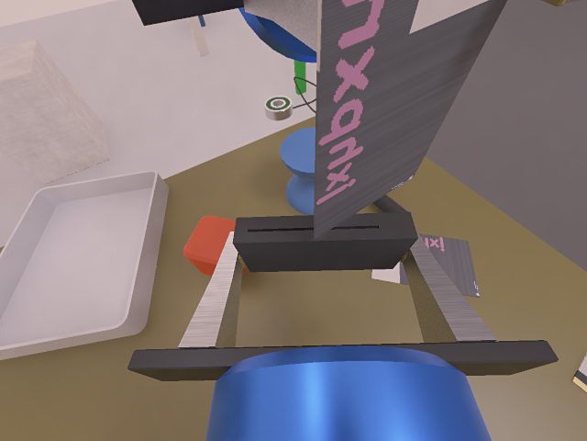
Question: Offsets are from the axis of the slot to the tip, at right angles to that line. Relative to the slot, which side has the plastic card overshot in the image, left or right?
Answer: Right
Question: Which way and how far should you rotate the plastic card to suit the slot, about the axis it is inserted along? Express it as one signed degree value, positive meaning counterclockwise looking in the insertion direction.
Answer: -33°
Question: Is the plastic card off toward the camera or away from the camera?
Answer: away from the camera
